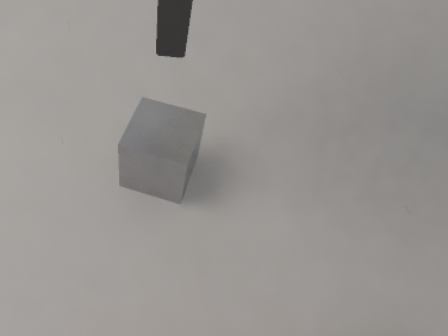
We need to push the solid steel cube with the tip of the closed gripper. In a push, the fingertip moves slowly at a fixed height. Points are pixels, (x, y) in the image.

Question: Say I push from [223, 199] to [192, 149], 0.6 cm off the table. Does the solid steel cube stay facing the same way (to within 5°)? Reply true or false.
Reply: false
